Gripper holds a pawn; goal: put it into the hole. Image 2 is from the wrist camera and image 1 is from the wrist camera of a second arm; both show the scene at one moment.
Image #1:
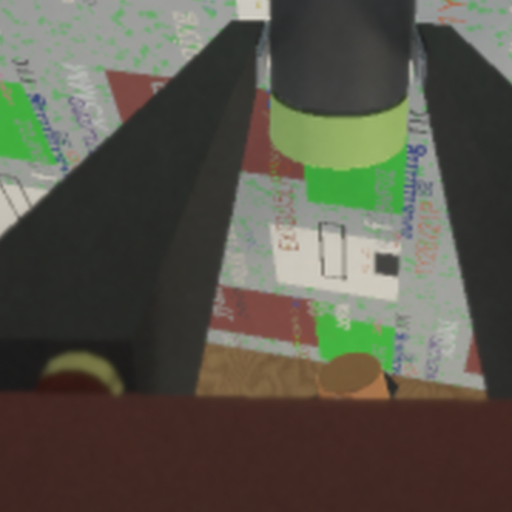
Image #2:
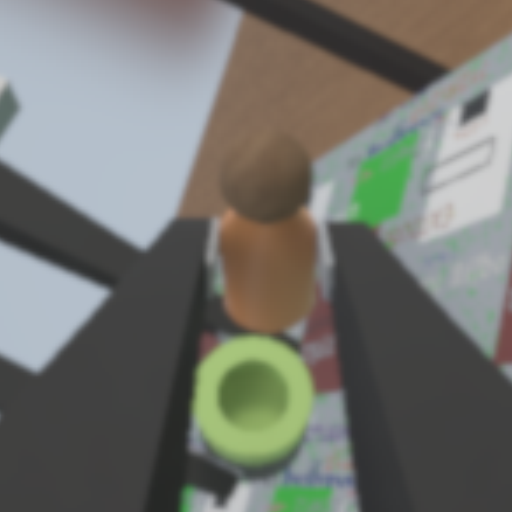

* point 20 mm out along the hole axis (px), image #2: (253, 373)
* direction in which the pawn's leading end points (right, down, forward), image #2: [0.03, 0.64, 0.77]
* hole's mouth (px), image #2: (253, 395)
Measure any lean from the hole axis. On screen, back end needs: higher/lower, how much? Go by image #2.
Lower, 16°
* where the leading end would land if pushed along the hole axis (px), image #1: (356, 133)
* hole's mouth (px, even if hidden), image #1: (338, 136)
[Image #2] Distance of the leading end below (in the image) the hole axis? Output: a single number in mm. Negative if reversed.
-2.7
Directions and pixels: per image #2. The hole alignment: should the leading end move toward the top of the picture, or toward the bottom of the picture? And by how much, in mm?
down, 2.7 mm
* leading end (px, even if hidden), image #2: (269, 295)
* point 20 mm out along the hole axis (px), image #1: (336, 220)
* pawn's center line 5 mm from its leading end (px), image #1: (353, 389)
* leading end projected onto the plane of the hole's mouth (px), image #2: (265, 383)
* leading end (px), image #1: (348, 371)
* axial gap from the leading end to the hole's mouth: 62.2 mm
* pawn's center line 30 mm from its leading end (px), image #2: (266, 177)
